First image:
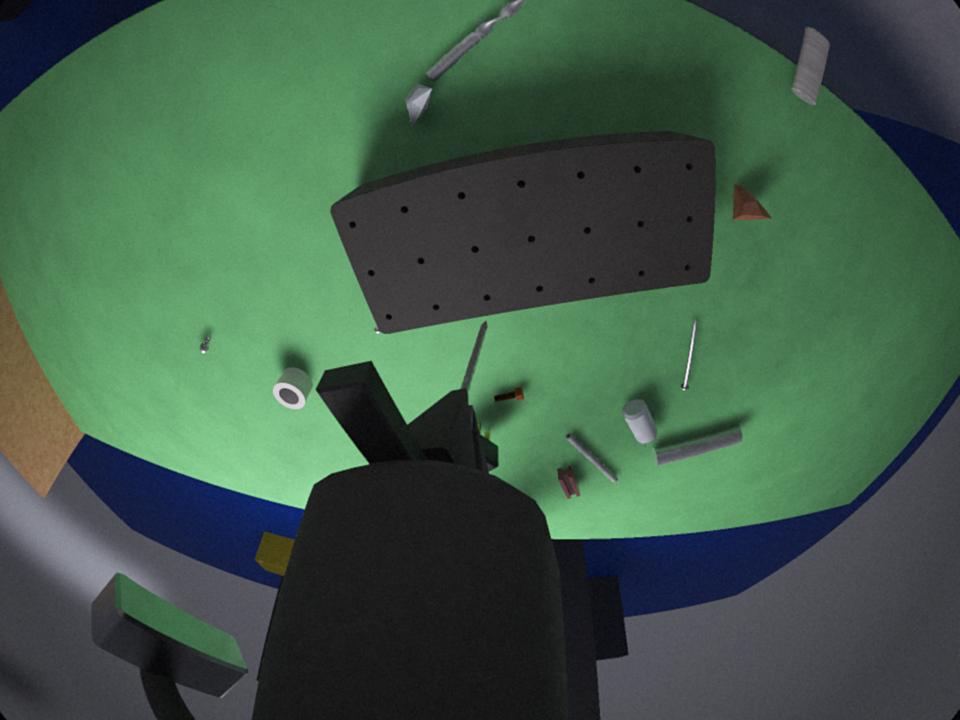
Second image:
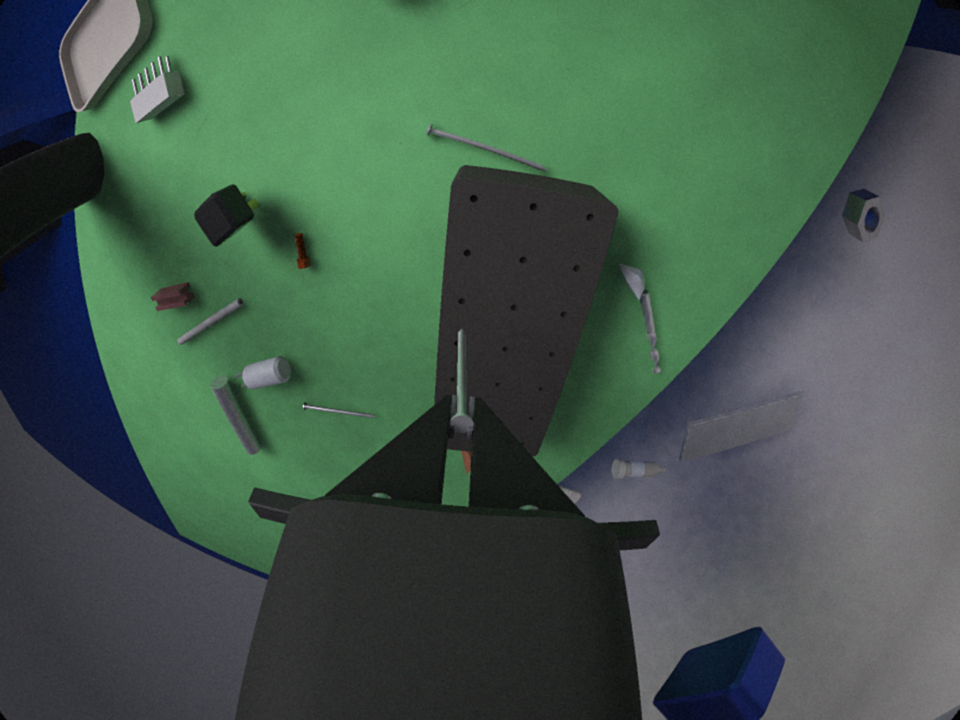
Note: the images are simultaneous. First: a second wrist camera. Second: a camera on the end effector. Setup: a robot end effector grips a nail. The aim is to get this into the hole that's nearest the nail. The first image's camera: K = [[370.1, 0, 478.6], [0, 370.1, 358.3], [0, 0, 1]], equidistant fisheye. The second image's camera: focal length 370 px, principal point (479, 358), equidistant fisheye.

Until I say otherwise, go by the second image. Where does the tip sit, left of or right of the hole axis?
Right
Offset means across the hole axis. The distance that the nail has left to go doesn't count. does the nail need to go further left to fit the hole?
yes
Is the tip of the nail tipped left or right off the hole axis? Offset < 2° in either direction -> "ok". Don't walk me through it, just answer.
Left
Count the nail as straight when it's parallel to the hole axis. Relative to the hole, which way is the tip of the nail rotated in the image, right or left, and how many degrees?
Left, 3 degrees
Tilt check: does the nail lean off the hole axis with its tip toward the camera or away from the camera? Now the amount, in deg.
Away, 8°
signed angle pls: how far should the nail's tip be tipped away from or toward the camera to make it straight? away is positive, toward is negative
-8°
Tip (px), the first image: (486, 320)
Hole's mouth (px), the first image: (487, 297)
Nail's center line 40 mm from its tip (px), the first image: (470, 371)
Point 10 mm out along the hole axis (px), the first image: (486, 306)
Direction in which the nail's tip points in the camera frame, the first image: [0.18, -0.60, 0.78]
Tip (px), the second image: (462, 328)
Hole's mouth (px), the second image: (461, 301)
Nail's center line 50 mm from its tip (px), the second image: (461, 385)
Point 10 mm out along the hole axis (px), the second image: (460, 310)
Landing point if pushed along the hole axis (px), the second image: (465, 302)
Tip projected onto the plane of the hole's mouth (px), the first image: (486, 294)
